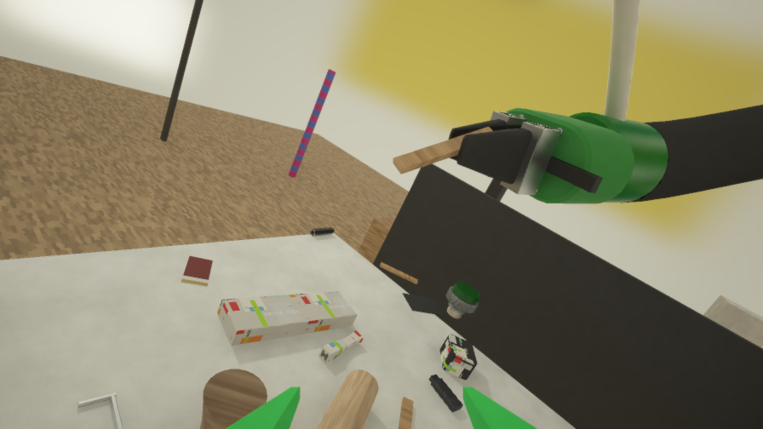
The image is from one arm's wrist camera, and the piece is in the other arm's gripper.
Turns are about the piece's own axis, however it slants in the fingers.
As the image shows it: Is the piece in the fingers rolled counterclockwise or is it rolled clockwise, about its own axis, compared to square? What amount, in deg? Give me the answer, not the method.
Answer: clockwise, 19°
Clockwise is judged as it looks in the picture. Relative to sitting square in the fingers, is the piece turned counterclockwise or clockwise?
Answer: clockwise
